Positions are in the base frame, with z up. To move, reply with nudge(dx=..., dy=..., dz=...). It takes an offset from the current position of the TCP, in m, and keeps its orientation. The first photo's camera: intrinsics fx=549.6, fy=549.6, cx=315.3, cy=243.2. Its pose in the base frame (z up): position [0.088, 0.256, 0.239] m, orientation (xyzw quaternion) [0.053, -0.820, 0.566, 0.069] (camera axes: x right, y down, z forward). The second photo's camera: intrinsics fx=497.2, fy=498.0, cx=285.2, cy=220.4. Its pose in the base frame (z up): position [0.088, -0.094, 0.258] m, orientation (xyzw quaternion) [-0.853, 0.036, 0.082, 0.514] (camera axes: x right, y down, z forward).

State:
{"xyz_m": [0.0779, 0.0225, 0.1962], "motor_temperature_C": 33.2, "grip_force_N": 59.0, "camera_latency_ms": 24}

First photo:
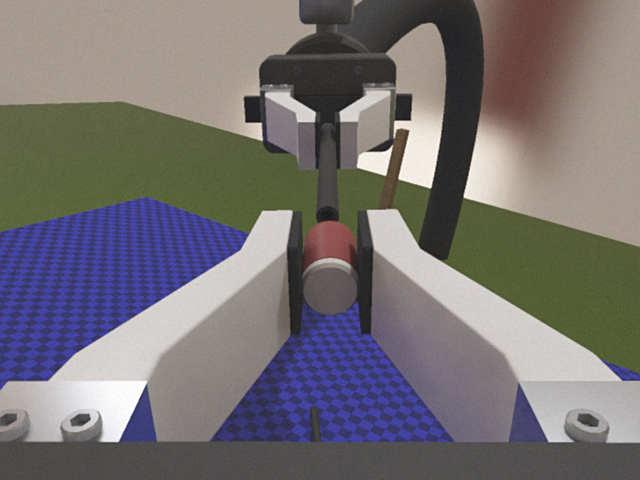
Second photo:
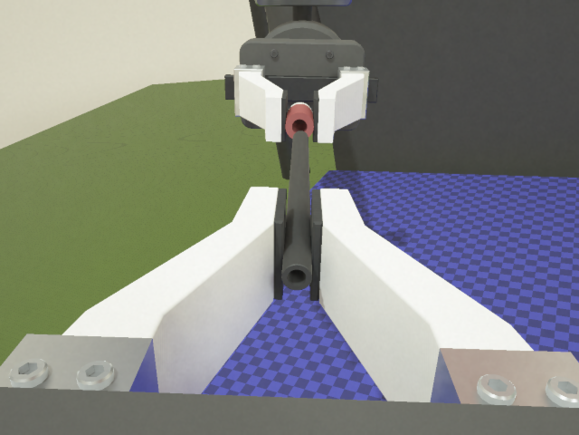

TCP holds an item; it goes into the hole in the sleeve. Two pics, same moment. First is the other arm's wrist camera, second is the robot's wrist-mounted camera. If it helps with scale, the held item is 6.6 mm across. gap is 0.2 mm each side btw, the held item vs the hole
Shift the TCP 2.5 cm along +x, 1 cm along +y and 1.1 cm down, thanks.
nudge(dx=0.0250, dy=0.0100, dz=-0.0110)

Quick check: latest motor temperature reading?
33.2 C
